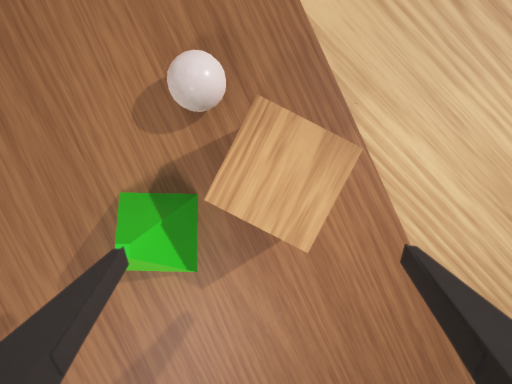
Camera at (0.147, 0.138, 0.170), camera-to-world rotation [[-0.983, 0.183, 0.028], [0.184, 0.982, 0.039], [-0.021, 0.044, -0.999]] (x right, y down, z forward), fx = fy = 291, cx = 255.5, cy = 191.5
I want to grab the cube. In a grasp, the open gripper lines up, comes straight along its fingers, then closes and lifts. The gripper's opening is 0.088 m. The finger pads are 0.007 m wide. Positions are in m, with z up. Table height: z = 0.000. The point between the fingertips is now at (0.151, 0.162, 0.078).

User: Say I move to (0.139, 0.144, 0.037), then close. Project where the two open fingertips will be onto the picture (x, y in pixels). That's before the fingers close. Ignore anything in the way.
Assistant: (184, 189) and (376, 186)

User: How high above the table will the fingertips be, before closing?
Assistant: 0.037 m

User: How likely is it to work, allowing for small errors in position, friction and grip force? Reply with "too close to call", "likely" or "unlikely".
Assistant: likely

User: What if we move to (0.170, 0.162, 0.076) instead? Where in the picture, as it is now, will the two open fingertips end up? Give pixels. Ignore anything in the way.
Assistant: (74, 263) and (340, 261)

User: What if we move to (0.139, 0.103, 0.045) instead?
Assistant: (161, 97) and (368, 93)
